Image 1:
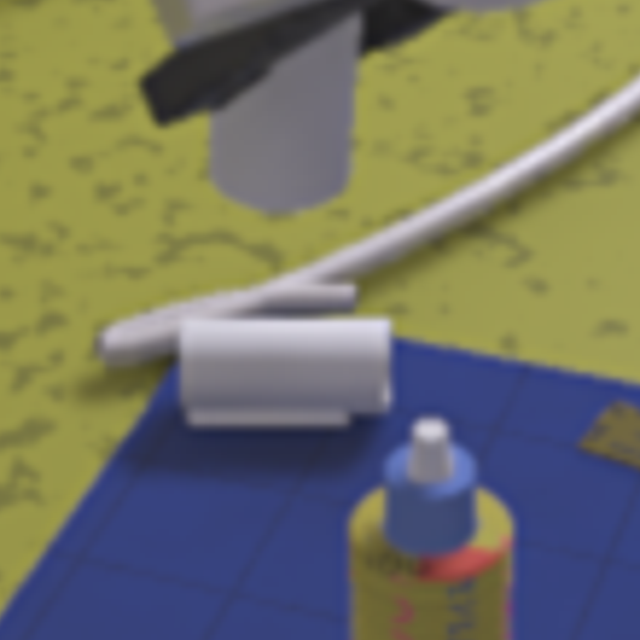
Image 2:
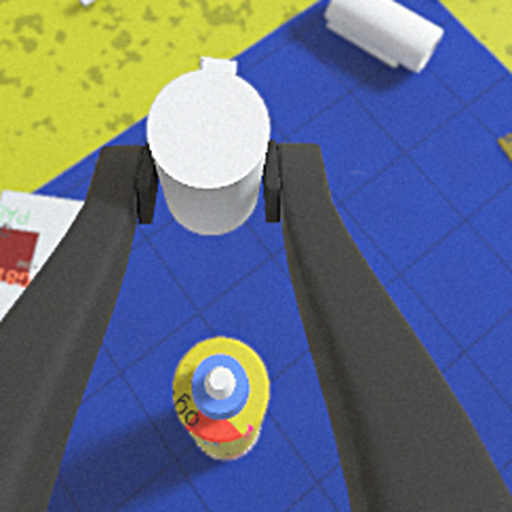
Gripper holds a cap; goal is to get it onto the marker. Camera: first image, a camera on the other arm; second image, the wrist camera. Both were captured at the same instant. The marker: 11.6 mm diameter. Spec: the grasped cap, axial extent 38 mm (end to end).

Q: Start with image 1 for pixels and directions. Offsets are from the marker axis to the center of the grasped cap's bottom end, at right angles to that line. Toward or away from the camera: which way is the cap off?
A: Away from the camera

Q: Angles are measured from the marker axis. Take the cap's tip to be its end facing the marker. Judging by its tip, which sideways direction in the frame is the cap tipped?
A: Left

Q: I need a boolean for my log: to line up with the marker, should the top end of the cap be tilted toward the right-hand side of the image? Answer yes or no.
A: no

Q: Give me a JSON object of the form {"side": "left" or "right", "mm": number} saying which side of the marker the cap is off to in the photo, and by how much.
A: {"side": "left", "mm": 17.1}

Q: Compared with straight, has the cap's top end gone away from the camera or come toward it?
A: Toward

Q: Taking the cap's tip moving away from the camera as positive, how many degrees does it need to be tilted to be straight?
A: -4°

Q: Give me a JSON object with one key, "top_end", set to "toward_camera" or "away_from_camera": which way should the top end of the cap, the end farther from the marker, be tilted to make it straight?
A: {"top_end": "away_from_camera"}
